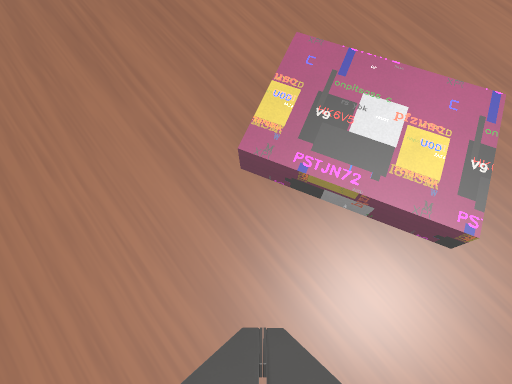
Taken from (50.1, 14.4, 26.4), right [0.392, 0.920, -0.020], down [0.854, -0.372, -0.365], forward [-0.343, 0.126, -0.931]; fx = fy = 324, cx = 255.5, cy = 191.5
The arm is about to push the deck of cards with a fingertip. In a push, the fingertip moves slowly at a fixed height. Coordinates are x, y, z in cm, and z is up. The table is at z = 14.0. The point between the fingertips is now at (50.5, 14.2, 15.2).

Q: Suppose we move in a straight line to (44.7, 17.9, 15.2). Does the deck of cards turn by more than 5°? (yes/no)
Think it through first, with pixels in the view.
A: The push goes from (262, 333) to (289, 143).
In the view, it goes mostly up.
The center of mass is at (368, 132). Projected to the push's height, it's at (371, 127).
The push's line passes left of the center of mass.
Pushing up, left of the center of mass, turns it clockwise.
Answer: yes
